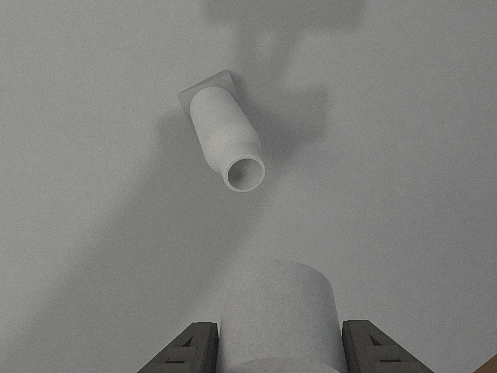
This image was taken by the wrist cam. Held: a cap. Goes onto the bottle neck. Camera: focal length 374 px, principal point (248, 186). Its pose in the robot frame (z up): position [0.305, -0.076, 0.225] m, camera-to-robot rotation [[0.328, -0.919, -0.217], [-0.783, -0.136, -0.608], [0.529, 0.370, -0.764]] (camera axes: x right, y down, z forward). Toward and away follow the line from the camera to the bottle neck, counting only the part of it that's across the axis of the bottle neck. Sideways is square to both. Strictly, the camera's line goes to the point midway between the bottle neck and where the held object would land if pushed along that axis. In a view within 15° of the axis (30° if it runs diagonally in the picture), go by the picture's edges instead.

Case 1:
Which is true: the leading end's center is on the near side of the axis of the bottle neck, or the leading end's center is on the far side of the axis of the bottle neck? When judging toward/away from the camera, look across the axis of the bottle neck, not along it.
Near side

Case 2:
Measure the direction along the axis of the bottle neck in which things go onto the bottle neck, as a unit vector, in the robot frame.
[0.21, -0.23, -0.95]

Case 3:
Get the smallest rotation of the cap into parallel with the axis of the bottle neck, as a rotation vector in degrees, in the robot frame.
[13, 10, 0]

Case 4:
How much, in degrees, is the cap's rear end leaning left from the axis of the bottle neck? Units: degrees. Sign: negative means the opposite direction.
17

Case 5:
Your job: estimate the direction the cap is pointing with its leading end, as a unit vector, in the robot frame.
[0.37, -0.44, -0.82]

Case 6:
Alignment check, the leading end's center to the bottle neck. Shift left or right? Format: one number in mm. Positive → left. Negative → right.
-6.8

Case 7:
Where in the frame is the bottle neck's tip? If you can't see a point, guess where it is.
(245, 174)

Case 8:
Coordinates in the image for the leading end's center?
(278, 297)

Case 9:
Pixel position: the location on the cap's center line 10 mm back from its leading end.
(279, 335)

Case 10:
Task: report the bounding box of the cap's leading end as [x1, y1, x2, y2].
[224, 259, 333, 329]

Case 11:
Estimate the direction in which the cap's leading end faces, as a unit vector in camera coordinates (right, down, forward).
[0.03, -0.58, 0.81]

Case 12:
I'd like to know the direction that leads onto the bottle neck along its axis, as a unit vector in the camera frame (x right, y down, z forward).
[-0.25, -0.52, 0.82]

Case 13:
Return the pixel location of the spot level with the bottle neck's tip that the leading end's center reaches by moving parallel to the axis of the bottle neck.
(214, 142)
